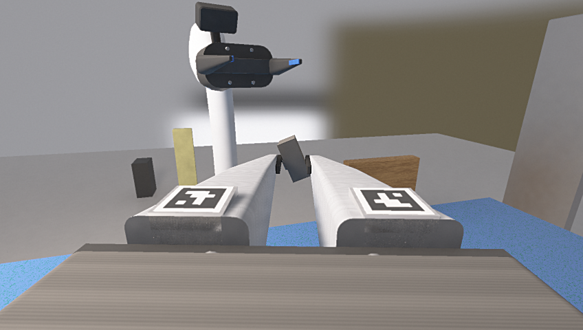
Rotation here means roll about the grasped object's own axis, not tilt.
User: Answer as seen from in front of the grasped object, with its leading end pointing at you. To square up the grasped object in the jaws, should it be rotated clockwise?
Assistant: No
